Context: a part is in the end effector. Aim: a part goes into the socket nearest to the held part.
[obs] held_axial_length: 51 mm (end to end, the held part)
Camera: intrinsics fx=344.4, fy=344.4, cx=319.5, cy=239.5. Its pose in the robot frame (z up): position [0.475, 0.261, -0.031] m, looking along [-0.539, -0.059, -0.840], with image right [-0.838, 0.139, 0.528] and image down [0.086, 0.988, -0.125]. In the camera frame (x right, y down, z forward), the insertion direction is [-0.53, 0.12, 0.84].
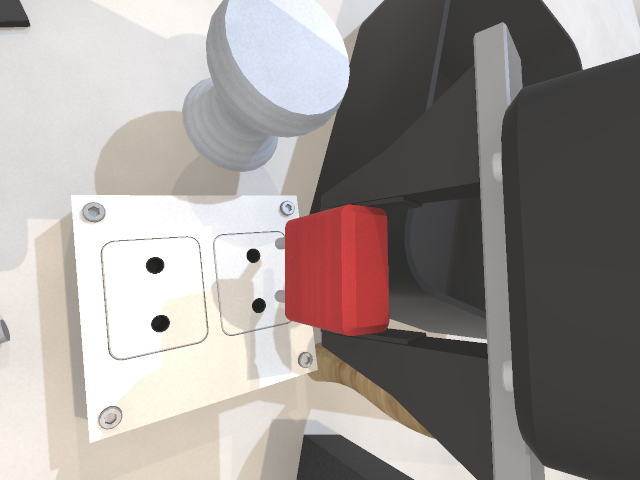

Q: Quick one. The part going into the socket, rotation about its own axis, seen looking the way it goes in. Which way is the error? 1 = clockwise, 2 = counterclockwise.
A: 1
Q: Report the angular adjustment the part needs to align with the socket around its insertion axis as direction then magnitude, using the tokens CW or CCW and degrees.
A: CCW 6
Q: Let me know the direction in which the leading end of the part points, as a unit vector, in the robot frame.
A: [0.00, -0.05, -1.00]
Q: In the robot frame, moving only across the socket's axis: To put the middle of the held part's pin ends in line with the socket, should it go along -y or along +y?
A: +y
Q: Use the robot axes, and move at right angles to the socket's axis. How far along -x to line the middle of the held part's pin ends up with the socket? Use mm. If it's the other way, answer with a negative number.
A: -6
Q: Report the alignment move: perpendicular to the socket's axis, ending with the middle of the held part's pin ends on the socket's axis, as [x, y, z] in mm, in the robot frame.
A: [5.6, 2.9, 0.0]
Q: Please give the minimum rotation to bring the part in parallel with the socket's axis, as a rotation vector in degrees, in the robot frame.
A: [3, 0, 0]
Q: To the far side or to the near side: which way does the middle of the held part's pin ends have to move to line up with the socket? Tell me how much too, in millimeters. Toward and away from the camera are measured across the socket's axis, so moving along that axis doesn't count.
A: Near side, 5 mm
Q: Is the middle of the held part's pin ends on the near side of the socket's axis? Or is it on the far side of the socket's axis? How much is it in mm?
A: Far side, 5 mm
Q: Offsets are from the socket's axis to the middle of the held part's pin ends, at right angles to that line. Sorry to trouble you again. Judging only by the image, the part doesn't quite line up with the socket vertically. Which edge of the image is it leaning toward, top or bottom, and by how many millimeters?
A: Top, 3 mm
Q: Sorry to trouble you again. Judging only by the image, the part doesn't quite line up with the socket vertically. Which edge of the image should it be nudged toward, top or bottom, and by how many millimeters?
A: Bottom, 3 mm
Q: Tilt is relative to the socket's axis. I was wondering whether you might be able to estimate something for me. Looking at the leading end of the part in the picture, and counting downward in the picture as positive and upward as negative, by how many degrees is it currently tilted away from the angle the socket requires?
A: -3°
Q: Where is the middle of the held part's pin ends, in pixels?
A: [279, 269]
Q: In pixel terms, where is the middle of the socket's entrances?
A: [256, 280]
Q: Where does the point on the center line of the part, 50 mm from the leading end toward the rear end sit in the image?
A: [369, 269]
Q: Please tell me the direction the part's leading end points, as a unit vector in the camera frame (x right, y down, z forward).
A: [-0.54, 0.07, 0.84]
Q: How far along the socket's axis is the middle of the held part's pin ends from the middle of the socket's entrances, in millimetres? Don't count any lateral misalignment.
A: 10 mm
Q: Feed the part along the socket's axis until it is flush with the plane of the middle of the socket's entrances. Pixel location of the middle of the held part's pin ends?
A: [268, 270]
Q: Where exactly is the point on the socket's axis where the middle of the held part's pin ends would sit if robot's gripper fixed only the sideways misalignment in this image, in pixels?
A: [266, 279]
